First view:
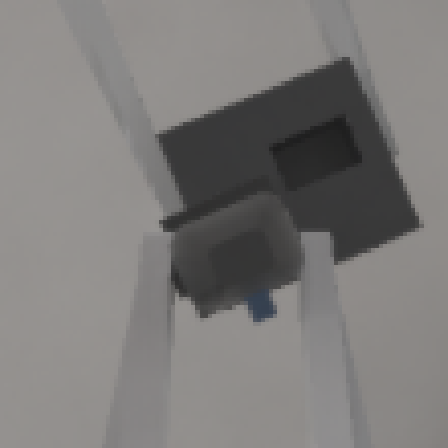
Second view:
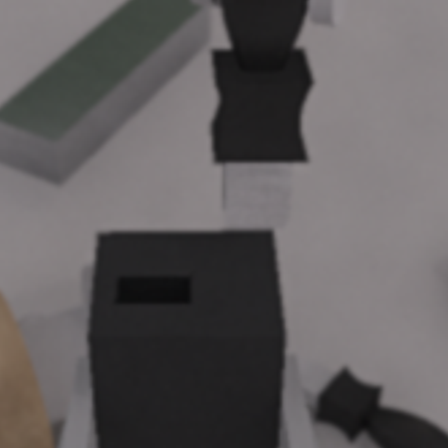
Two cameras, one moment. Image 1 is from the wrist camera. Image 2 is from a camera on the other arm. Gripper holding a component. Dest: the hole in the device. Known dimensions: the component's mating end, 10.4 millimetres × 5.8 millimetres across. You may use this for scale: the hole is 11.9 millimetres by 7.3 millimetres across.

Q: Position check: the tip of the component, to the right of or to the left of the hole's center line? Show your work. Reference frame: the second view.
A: Tip at (255, 221), hole at (153, 288)
Gap along the axis ≈ 8.1 mm
Pushed straight in, it lands at (253, 260)
Its miss has a component of 100.3 px to the right
Scale that way ≈ 6.08 px/mm
Offset = 100.3 / 6.08 = 16.5 mm
Final answer: Right

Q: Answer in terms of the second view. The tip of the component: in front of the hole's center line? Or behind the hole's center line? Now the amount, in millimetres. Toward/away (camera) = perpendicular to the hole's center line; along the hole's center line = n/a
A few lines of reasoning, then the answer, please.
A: Tip at (255, 221), hole at (153, 288)
Gap along the axis ≈ 8.1 mm
Pushed straight in, it lands at (253, 260)
Its miss has a component of 28.6 px away from the viewer
Scale that way ≈ 3.84 px/mm
Offset = 28.6 / 3.84 = 7.4 mm
Final answer: Behind, 7.4 mm

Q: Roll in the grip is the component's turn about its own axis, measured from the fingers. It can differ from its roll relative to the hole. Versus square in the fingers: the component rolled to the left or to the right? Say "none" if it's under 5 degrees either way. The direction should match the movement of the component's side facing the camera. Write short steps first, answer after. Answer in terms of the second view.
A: Across its tip, its midline runs from (229, 221) to (280, 220)
Square in the fingers, that would run from (230, 216) to (279, 226)
So it's rolled about 23° to the right
Final answer: Right

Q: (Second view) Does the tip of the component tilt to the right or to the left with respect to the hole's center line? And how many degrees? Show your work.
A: Tip at (255, 221)
30 mm back along its center line: (261, 47)
If it were straight, that would be at (261, 54)
The difference has a component of 0.6 px to the right
At about 6.87 px/mm, that's 0.6 / 6.87 = 0.1 mm
Its tail end leans asin(0.1 / 30) = 0° that way
Final answer: 0 degrees

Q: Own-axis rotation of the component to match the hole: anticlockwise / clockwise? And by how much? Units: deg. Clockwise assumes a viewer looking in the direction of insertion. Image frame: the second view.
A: Clockwise, 1 degree

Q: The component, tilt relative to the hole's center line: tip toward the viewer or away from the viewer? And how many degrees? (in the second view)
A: Toward, 5 degrees

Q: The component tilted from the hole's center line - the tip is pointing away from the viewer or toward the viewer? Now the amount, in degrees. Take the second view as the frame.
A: Toward, 5 degrees
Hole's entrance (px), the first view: (316, 153)
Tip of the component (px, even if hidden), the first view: (229, 240)
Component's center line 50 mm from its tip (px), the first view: (238, 254)
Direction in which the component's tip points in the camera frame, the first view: [-0.03, 0.11, 0.99]
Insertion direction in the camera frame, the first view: [0.00, 0.18, 0.98]
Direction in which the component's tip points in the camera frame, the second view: [0.01, 0.83, 0.56]
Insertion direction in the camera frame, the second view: [0.01, 0.78, 0.62]
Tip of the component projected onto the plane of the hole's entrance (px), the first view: (229, 242)
